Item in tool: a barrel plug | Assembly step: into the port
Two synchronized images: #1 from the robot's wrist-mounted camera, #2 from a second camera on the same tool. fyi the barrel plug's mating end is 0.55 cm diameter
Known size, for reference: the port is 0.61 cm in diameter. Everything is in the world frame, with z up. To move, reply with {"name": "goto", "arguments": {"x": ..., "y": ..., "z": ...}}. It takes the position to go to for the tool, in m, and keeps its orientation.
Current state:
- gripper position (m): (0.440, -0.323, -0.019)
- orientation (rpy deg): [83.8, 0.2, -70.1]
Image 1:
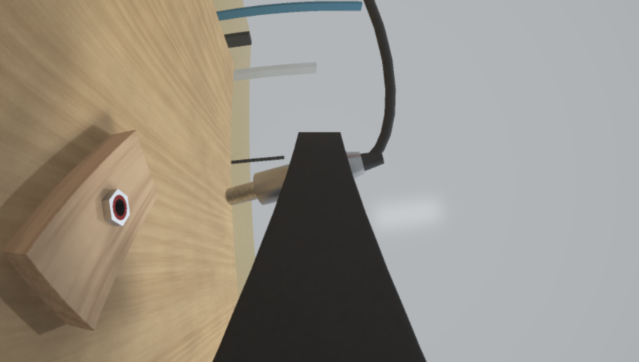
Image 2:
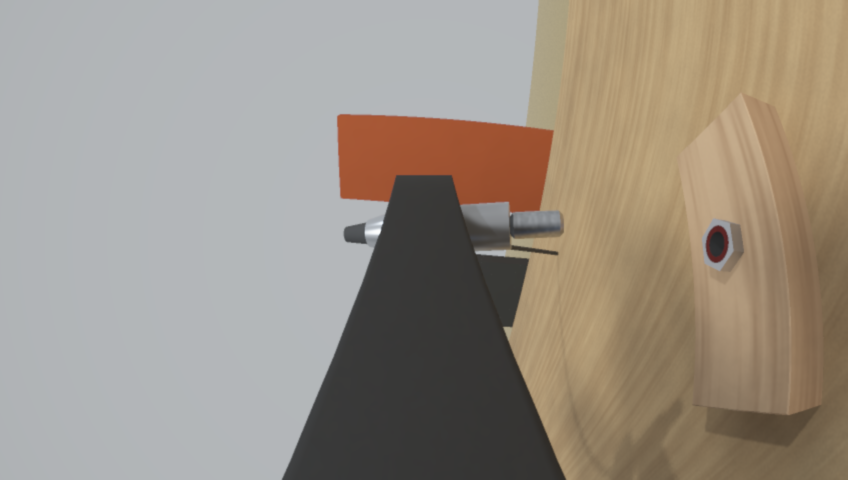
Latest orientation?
[83.8, 0.2, -70.1]
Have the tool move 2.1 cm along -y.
{"name": "goto", "arguments": {"x": 0.440, "y": -0.344, "z": -0.019}}
